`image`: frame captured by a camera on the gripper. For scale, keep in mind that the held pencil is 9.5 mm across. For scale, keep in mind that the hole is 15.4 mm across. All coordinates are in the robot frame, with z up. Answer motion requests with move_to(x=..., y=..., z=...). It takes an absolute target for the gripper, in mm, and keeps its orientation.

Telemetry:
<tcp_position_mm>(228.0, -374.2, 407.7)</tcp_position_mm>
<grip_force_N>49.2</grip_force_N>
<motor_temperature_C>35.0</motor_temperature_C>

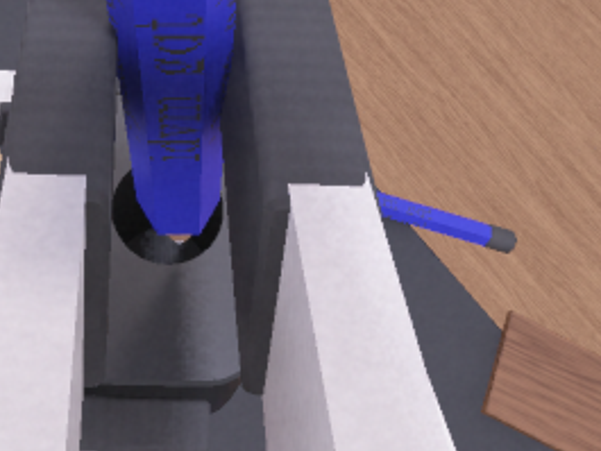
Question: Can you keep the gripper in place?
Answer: move_to(x=228.0, y=-374.2, z=407.7)
